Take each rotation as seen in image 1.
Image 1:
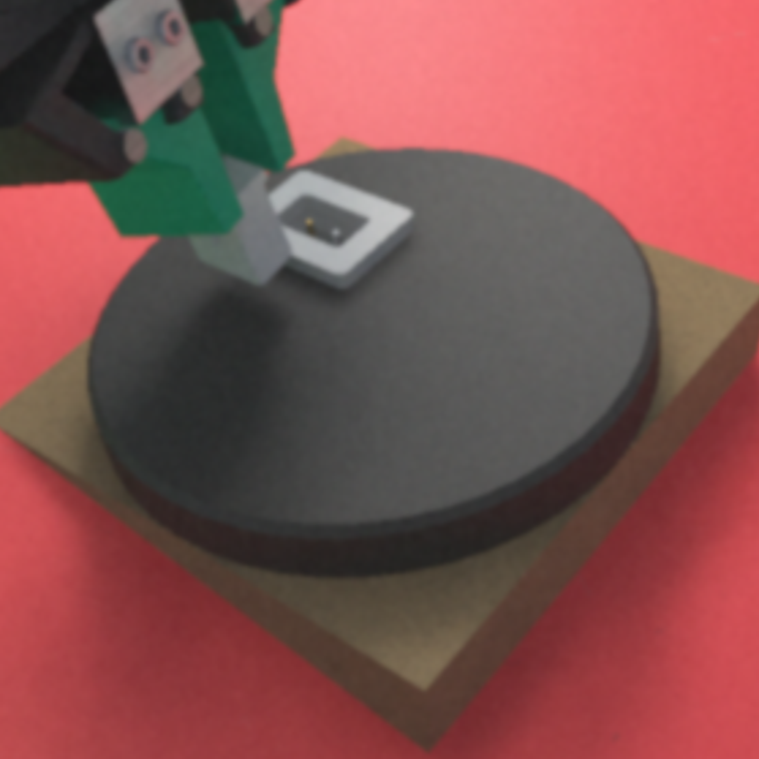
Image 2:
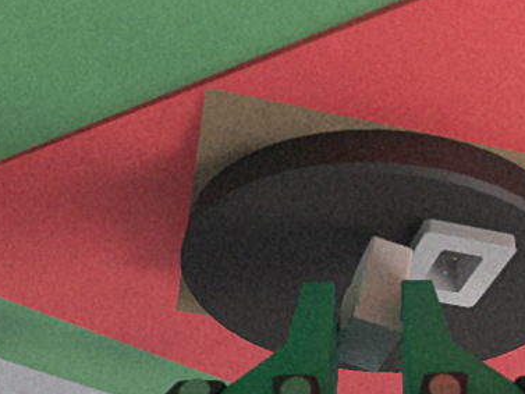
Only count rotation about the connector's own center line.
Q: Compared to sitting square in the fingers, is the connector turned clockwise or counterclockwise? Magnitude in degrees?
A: clockwise, 17 deg
